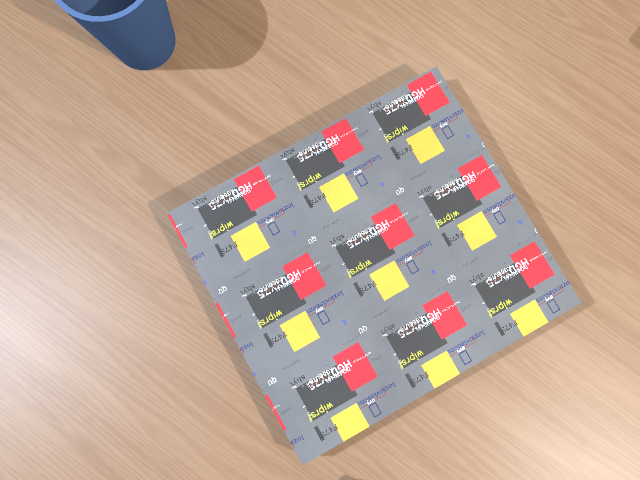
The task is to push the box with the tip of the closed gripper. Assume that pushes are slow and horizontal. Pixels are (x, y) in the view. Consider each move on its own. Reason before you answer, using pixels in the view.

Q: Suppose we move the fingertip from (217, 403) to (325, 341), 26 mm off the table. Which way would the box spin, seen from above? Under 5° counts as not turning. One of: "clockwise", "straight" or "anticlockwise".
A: Center of mass: (370, 259)
Looking along the push, its line passes 34 mm right of the center of mass.
Pushing on the right turns it counterclockwise.
Answer: anticlockwise

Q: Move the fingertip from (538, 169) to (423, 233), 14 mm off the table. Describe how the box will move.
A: Center of mass: (370, 259)
Looking along the push, its line passes 3 mm left of the center of mass.
That leaves almost no lever to turn it.
Answer: It slides along with almost no turn.

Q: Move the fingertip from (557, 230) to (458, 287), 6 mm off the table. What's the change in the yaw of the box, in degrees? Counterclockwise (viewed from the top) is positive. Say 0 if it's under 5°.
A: Center of mass: (370, 259)
Looking along the push, its line passes 48 mm left of the center of mass.
Pushing on the left turns it clockwise.
Answer: -14
